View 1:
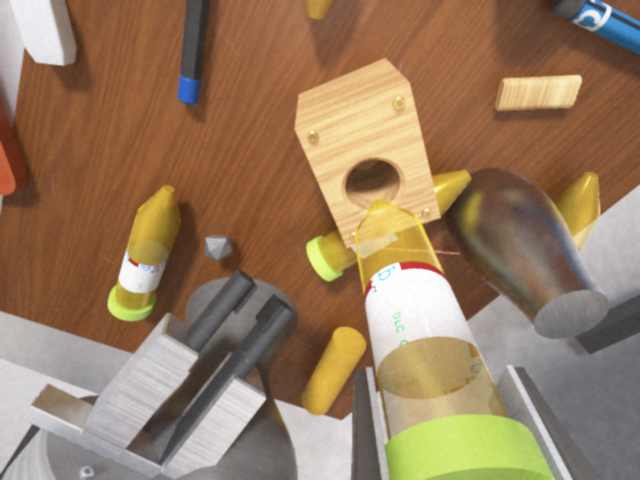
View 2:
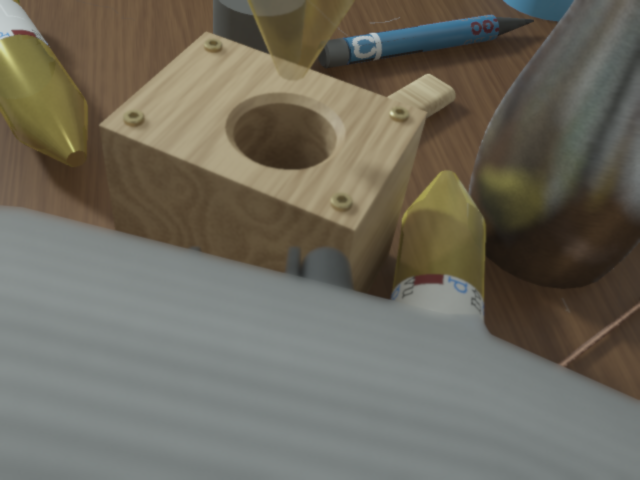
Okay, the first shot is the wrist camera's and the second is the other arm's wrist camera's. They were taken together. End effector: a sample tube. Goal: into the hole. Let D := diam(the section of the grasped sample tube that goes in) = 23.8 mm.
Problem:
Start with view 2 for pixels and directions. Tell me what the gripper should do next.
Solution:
It's lined up and straight, so slide it straight in.
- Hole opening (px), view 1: [373, 187]
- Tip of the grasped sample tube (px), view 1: [379, 205]
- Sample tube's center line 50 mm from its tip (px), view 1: [405, 293]
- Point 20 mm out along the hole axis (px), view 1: [380, 211]
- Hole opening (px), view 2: [285, 129]
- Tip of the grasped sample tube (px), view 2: [291, 72]
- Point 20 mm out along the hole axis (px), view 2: [292, 55]
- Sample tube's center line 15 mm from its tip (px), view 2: [297, 9]
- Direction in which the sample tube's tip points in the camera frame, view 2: [-0.11, 0.67, 0.74]
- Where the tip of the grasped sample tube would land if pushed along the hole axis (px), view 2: [286, 128]
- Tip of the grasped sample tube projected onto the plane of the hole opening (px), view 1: [373, 187]
